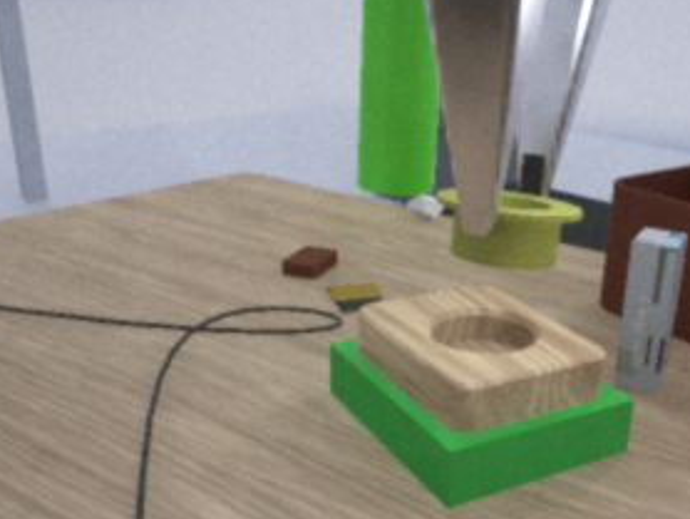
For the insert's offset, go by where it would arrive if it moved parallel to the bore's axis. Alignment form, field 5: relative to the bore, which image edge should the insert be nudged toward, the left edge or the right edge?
Left edge
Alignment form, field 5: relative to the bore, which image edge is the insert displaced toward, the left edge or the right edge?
Right edge
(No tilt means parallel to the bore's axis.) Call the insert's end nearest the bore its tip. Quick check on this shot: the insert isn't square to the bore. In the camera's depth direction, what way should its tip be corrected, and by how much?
Away from the camera, 6°
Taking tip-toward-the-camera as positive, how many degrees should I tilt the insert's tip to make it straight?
-6 degrees
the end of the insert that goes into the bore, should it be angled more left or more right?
right
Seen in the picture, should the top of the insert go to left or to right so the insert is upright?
left
